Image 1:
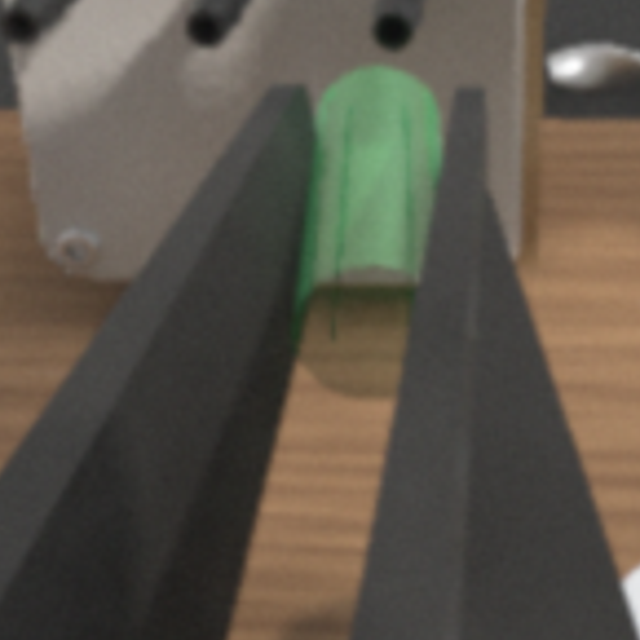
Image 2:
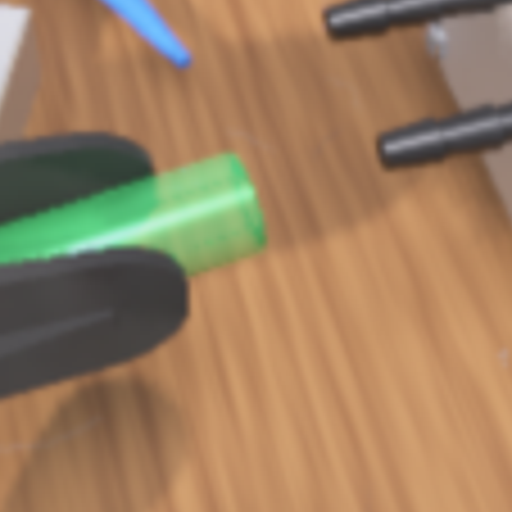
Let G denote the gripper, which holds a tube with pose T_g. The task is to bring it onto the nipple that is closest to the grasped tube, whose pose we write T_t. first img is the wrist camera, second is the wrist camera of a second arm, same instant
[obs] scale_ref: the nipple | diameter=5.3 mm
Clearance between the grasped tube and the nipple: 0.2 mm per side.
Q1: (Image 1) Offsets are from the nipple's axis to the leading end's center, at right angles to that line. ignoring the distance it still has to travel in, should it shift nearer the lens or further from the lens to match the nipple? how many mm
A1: nearer the lens, 3 mm
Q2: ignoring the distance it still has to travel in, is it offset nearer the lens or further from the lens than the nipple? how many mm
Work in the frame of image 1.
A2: further from the lens, 3 mm
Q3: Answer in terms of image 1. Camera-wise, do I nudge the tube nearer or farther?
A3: nearer
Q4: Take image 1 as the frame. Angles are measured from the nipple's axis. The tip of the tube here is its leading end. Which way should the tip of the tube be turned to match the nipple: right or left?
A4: Right
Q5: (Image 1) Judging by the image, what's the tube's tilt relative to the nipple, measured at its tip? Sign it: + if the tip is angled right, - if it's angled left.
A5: -5°
